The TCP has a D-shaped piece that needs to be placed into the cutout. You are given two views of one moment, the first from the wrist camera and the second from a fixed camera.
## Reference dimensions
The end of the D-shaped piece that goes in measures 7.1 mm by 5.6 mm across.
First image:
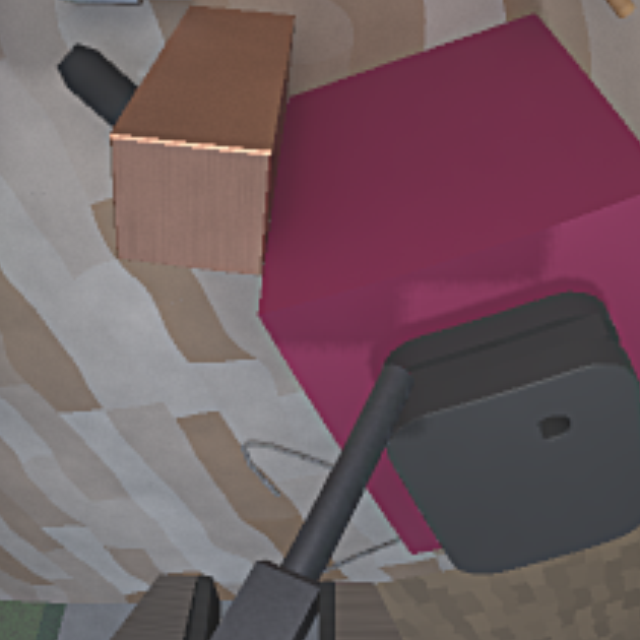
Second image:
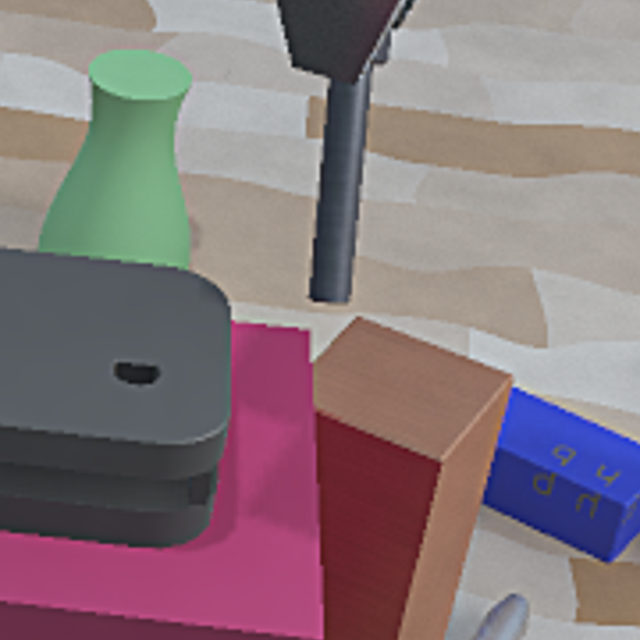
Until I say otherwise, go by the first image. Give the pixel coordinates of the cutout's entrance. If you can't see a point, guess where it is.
(552, 428)

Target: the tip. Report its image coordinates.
(396, 374)

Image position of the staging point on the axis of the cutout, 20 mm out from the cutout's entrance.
(575, 508)

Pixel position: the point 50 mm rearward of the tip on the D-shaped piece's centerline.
(262, 634)

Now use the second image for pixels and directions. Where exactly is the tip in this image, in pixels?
(329, 301)

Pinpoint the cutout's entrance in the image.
(136, 370)

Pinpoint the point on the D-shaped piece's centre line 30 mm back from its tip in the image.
(345, 124)

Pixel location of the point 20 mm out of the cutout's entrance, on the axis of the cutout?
(152, 269)

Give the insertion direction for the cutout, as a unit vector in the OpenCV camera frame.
[-0.03, 0.78, 0.62]

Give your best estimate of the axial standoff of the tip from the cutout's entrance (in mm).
2.4 mm

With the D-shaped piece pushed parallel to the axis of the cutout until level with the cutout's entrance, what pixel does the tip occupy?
(326, 313)

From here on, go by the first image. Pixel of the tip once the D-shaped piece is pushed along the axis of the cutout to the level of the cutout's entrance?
(395, 364)

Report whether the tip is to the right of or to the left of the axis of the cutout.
left

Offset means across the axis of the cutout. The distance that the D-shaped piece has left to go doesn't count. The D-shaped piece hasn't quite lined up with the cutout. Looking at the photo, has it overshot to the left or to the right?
It has overshot to the left.

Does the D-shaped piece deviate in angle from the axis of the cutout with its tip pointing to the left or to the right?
right

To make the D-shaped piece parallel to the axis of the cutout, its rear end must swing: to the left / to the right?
right

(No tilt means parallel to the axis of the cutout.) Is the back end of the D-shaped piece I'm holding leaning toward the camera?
No.

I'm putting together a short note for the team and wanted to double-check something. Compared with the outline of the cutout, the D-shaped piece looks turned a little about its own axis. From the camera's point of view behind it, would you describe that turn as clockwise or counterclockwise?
Clockwise

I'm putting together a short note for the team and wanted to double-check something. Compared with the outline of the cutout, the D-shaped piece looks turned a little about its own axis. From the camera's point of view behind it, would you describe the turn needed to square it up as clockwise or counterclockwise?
Counterclockwise

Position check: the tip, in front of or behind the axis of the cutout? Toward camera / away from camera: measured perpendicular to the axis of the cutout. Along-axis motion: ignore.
in front

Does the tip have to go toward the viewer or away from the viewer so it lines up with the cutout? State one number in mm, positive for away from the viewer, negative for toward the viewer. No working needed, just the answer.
29.3

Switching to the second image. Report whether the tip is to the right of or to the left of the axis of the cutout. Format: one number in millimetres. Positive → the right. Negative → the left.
29.2
